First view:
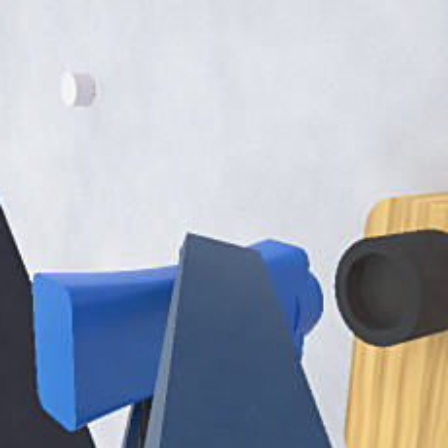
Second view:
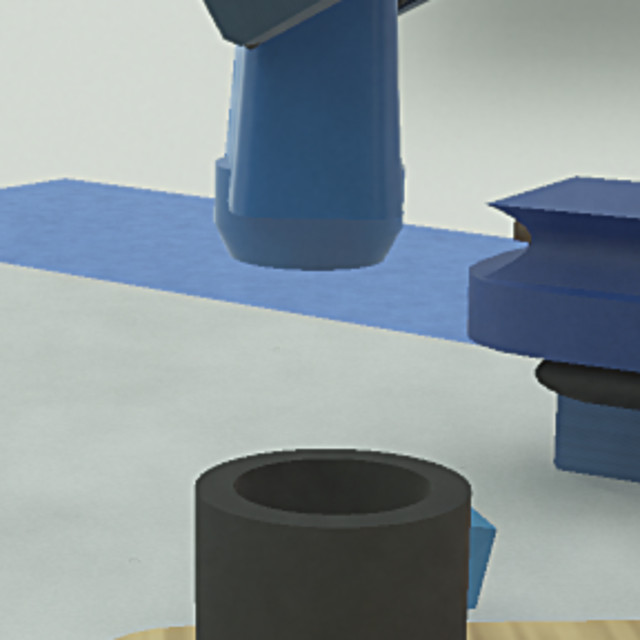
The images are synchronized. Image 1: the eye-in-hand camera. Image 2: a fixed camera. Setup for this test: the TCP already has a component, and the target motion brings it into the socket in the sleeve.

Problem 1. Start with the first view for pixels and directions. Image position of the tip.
x=300, y=298
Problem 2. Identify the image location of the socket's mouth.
x=374, y=292
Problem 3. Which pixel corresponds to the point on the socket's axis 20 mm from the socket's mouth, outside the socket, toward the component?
x=317, y=304
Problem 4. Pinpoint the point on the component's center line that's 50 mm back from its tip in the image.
x=114, y=338
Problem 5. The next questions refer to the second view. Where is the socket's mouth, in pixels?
x=332, y=485
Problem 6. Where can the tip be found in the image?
x=307, y=255
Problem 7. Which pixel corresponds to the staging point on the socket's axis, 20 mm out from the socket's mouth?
x=335, y=291
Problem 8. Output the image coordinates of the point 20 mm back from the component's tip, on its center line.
x=313, y=49
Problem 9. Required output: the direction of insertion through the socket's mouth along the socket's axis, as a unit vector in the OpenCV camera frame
[0.00, 0.95, 0.30]
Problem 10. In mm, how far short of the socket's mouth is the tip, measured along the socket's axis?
23.3 mm
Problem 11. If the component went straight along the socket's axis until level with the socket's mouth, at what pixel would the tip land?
x=304, y=481
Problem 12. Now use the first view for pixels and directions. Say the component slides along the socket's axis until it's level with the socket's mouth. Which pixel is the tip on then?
x=367, y=284
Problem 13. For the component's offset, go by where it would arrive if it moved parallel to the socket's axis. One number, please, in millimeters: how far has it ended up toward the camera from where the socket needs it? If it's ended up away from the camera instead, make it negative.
-2.0 mm
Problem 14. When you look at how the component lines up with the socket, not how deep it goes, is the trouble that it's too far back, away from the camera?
Yes
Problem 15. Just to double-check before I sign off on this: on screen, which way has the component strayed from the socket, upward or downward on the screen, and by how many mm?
Upward, 2.4 mm
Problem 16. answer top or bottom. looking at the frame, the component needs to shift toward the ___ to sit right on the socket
bottom
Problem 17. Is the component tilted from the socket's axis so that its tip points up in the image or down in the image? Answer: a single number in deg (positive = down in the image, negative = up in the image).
-1
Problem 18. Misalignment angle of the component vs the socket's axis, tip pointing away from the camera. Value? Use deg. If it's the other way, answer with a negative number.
+1
